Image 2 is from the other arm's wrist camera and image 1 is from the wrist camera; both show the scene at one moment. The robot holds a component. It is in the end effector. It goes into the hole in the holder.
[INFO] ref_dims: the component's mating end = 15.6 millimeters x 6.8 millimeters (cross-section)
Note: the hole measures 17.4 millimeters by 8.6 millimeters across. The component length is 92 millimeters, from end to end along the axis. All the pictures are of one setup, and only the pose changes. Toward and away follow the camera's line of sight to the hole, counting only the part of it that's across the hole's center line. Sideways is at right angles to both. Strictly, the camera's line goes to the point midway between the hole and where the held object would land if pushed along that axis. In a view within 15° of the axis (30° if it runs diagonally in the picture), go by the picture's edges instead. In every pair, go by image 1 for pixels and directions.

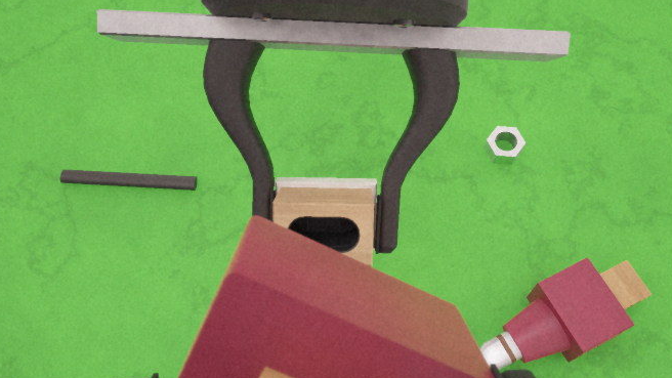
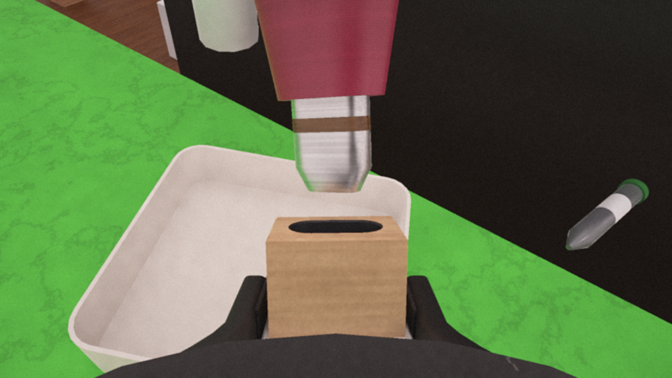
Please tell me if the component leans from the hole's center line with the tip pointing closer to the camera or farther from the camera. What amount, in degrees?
1° farther
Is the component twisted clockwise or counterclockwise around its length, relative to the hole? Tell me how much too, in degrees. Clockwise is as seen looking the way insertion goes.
25° clockwise
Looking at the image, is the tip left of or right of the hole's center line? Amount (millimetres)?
0.7 mm right
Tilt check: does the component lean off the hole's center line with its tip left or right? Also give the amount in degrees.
3° left

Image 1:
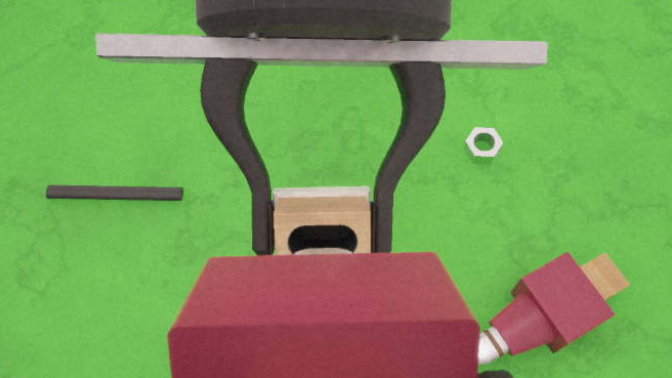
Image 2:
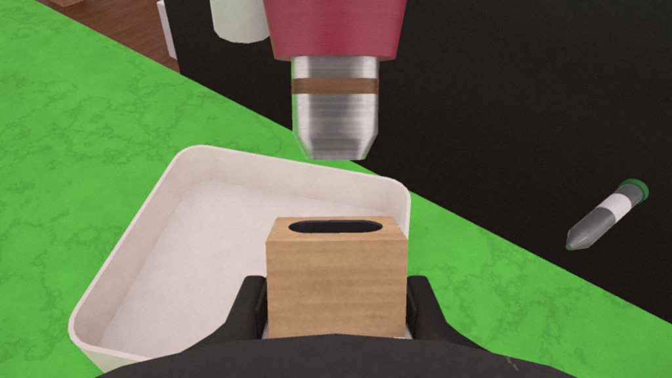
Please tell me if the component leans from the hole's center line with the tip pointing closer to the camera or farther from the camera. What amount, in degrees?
0°
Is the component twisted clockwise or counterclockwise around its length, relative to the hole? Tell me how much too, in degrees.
0°
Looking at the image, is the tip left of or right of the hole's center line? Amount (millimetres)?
0.0 mm
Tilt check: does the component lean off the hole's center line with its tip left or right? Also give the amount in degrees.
0°

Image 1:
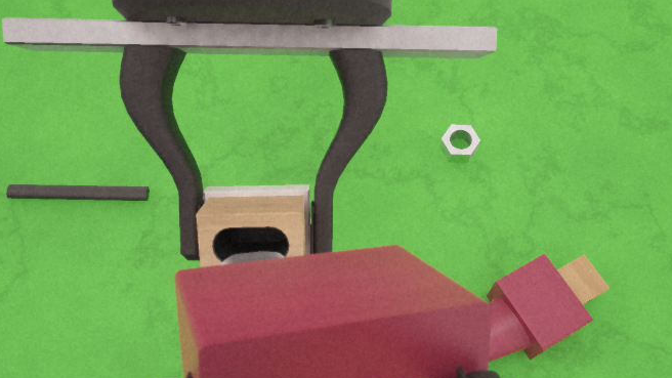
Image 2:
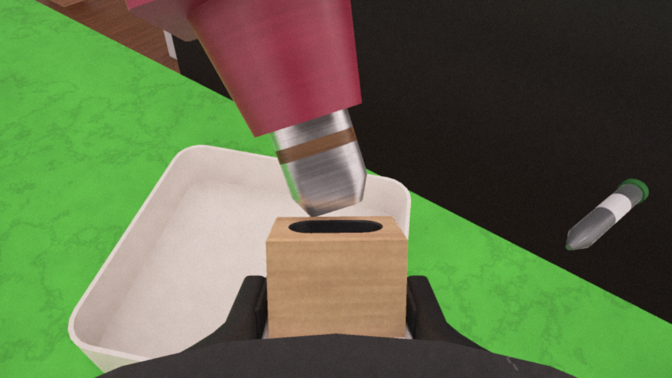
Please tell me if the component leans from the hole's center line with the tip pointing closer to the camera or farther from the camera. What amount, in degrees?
6° farther
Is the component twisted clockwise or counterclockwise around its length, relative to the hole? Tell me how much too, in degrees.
0°
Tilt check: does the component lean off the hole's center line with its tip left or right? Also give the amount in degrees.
16° left
